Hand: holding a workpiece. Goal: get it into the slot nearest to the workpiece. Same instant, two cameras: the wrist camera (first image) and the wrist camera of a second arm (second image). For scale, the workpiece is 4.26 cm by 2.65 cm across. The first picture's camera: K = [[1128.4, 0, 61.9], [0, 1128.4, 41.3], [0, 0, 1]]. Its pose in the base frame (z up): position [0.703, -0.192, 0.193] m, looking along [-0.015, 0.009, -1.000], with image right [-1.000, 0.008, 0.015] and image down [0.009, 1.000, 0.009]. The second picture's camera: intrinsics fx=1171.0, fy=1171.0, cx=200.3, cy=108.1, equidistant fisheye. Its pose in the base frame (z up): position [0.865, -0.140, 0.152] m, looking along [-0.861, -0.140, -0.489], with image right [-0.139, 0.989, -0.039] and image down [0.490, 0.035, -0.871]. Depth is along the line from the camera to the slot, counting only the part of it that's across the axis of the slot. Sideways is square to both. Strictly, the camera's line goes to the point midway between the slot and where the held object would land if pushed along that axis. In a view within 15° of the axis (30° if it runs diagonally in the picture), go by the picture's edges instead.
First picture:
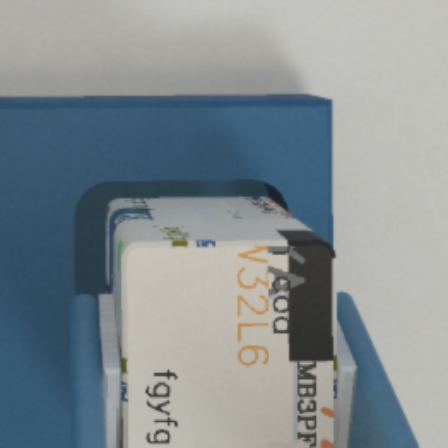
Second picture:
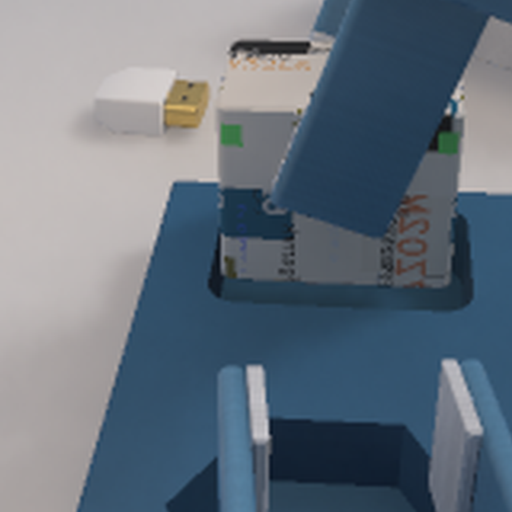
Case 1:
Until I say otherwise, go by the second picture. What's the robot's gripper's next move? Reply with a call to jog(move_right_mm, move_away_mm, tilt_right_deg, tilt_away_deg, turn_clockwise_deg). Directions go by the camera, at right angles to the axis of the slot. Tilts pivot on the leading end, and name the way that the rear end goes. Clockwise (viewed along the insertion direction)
jog(1.1, -1.3, 0, 0, 0)
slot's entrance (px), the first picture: [182, 339]
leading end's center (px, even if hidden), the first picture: [191, 333]
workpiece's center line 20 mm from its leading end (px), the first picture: [210, 372]
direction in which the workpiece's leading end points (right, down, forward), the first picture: [-0.02, -0.01, 1.00]
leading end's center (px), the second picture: [337, 243]
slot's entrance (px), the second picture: [343, 252]
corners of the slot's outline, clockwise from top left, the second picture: [226, 199], [466, 208], [475, 312], [203, 300]
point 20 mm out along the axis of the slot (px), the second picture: [346, 165]
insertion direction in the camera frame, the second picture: [0.04, 0.87, 0.49]
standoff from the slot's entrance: 1.2 mm
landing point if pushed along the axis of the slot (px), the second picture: [337, 248]
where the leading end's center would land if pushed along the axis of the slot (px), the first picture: [190, 331]
